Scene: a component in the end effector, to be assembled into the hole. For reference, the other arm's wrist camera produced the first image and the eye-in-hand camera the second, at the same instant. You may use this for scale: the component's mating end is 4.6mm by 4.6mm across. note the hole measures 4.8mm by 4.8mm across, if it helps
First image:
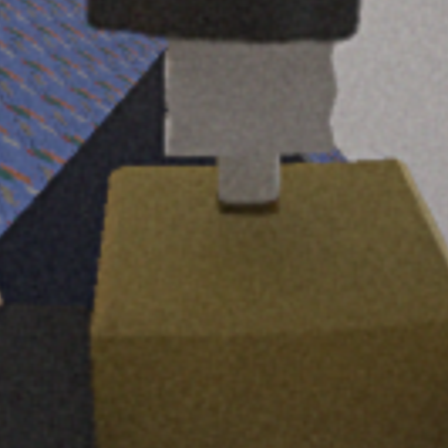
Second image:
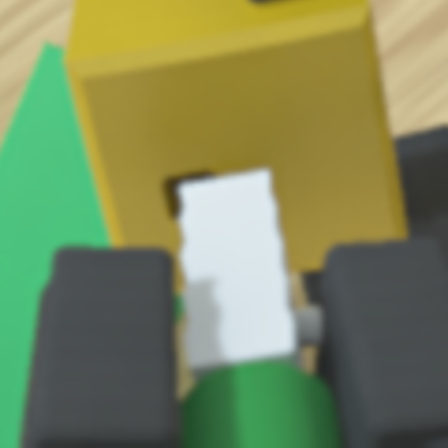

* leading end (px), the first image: (247, 189)
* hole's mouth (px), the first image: (247, 201)
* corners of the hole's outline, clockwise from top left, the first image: (216, 189), (274, 187), (280, 213), (218, 215)
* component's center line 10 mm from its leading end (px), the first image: (248, 71)
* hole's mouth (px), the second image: (192, 196)
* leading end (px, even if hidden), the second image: (234, 209)
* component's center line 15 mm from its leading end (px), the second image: (245, 315)
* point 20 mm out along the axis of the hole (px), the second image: (200, 338)
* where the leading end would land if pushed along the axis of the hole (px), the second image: (232, 192)
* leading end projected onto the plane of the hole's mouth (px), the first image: (247, 220)
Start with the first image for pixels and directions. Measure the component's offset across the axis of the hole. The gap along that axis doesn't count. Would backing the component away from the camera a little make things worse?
No
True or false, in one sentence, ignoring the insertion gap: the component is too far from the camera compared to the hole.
False, it is not too far from the camera.
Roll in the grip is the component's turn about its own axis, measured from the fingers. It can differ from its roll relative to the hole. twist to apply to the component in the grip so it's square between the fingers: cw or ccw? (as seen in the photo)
cw
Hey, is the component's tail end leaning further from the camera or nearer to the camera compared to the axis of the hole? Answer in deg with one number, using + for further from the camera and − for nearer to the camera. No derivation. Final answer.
0
